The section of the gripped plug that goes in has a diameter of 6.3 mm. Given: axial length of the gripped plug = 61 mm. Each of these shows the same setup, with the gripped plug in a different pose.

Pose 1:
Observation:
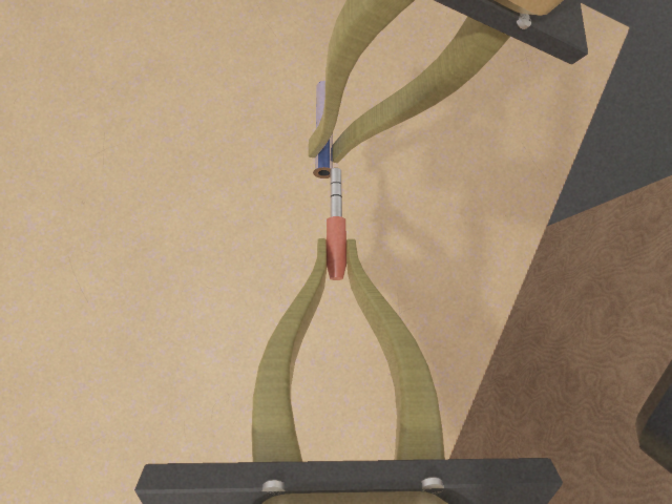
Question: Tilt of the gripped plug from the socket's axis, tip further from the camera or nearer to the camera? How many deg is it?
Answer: 0°

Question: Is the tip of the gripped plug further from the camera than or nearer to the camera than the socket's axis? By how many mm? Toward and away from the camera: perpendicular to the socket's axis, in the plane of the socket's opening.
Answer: 4.0 mm nearer

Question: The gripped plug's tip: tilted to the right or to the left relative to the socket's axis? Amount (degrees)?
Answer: 0°

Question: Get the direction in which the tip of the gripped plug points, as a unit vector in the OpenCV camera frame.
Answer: [0.00, -0.95, 0.31]

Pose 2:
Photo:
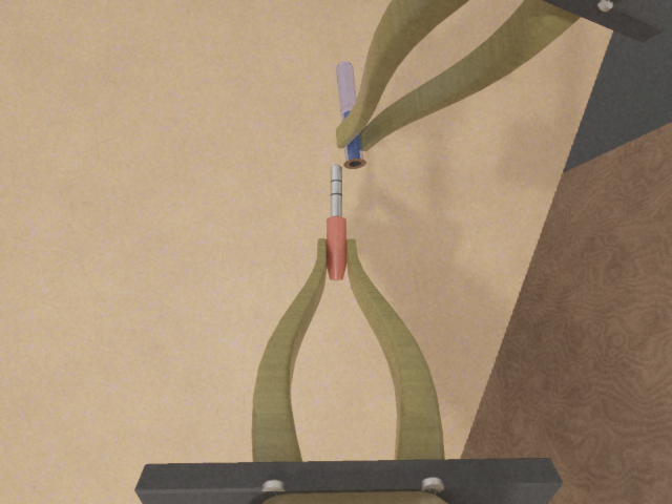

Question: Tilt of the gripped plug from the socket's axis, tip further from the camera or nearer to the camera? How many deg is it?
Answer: 0°

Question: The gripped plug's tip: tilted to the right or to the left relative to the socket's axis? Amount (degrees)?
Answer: 5° right

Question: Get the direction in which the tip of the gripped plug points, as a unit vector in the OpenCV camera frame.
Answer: [0.00, -0.98, 0.22]
